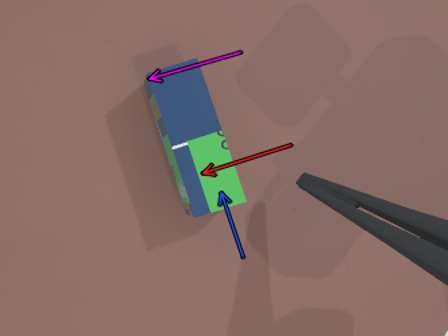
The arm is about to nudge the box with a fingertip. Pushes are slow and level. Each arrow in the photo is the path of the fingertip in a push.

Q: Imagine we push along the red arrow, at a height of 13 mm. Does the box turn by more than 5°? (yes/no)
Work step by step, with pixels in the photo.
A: The push goes from (291, 145) to (203, 173).
In the photo, it goes mostly left.
The center of mass is at (191, 138).
The push's line passes below the center of mass.
Pushing left, below the center of mass, turns it clockwise.
Answer: yes
